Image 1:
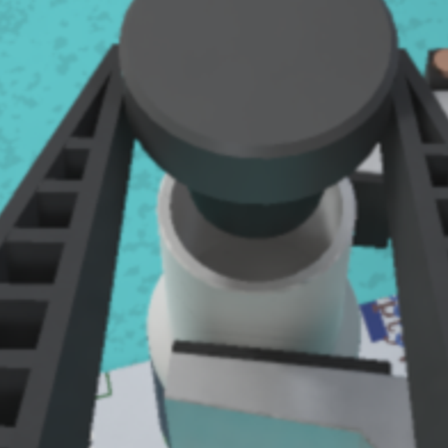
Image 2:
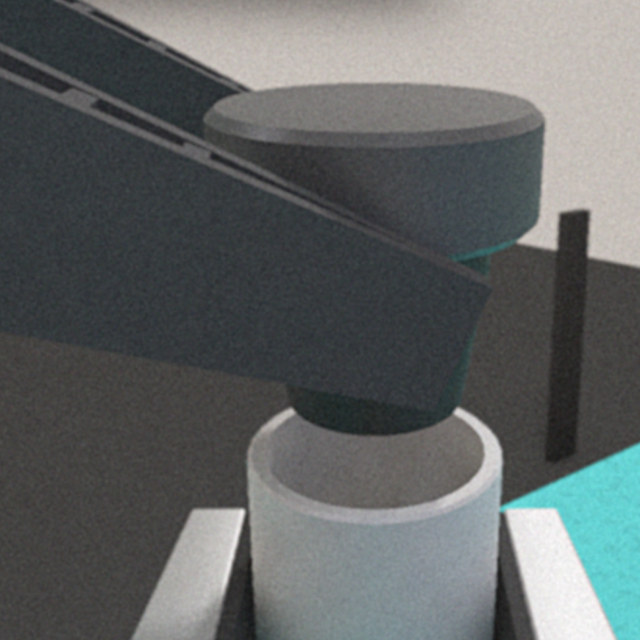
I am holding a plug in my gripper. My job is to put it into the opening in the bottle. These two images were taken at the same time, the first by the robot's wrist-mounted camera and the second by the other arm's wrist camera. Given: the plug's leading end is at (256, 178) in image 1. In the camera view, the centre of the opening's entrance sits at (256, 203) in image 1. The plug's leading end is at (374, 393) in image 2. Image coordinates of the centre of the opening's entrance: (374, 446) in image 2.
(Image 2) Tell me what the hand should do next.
It's lined up and straight, so guide it straight in.
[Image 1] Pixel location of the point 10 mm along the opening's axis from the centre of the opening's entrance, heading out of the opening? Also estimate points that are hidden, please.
(256, 163)
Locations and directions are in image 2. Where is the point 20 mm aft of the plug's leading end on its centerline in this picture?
(374, 209)
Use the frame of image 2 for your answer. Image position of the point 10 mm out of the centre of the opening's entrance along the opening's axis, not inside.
(374, 361)
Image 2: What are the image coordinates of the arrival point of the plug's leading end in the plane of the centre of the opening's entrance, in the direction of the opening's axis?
(374, 446)
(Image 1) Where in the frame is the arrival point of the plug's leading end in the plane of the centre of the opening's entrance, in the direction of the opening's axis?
(256, 203)
